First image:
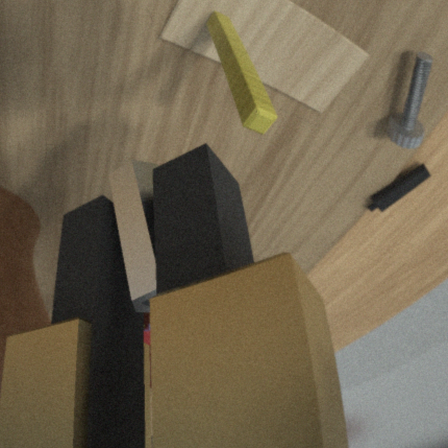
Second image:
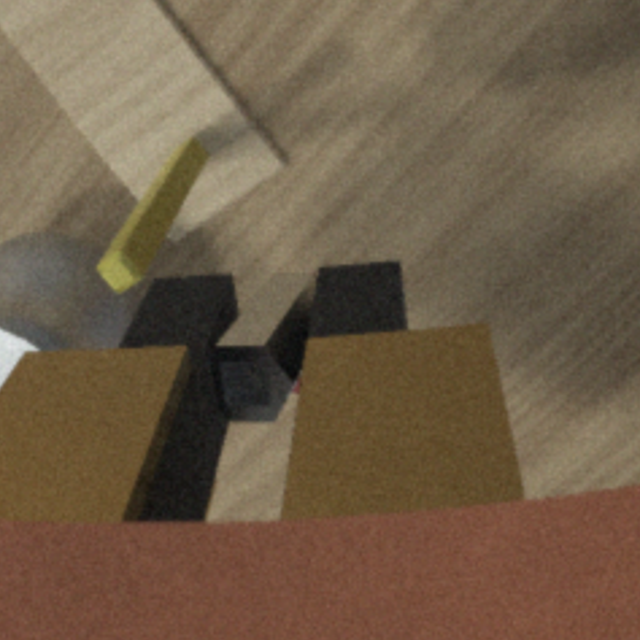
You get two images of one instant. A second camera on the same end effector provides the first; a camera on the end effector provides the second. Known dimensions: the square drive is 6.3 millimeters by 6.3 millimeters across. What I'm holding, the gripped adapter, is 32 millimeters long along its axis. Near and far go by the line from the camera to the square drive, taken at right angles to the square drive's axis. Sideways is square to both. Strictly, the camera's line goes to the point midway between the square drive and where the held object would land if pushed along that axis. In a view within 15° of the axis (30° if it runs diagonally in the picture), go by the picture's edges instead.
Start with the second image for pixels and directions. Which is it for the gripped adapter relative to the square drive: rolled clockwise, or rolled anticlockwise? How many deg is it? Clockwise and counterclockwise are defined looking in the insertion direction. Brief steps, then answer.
Across its leading end, its midline runs from [262, 305] to [336, 304]
Matched to the square drive, that would run from [269, 323] to [328, 286]
So it's rolled about 31° clockwise
=> clockwise, 31°
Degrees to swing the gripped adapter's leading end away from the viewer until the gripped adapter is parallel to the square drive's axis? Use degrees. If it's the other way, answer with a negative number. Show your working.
If it were straight, the gripped adapter would be seen about 30° from end-on
It's seen about 25° from end-on
Its tail end leans 30 - 25 = 5° toward the viewer, so its leading end points away from the viewer
=> -5
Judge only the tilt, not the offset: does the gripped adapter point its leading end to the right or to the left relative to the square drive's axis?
right
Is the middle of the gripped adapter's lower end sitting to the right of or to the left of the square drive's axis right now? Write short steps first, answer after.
Leading end at [298, 305], square drive at [118, 275]
Gap along the axis ≈ 3.4 mm
Pushed straight on, it lands at [301, 295]
Its miss has a component of 177.6 px to the right
Scale that way ≈ 5.84 px/mm
Offset = 177.6 / 5.84 = 30.4 mm
=> right
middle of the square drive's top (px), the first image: [261, 123]
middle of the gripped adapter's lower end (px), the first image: [135, 177]
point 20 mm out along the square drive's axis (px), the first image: [283, 188]
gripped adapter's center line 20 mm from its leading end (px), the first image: [151, 248]
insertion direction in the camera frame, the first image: [-0.01, -0.79, 0.62]
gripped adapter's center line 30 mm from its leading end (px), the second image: [249, 378]
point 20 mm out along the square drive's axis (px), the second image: [84, 332]
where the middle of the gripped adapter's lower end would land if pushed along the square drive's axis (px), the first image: [135, 167]
